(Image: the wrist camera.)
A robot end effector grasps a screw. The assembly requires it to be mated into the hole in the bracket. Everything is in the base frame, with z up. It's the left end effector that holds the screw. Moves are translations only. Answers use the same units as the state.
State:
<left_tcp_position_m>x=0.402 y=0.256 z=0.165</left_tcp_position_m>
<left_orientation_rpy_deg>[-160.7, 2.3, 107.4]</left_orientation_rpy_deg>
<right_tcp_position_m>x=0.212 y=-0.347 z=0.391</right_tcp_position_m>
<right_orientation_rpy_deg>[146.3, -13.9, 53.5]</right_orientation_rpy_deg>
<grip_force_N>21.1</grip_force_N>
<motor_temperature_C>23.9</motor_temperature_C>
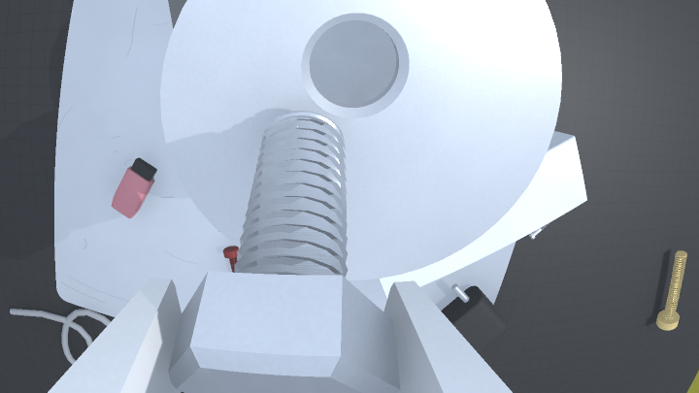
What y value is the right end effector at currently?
-0.347
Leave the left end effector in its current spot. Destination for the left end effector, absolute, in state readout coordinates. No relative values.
x=0.402 y=0.256 z=0.165
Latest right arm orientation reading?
[146.3, -13.9, 53.5]
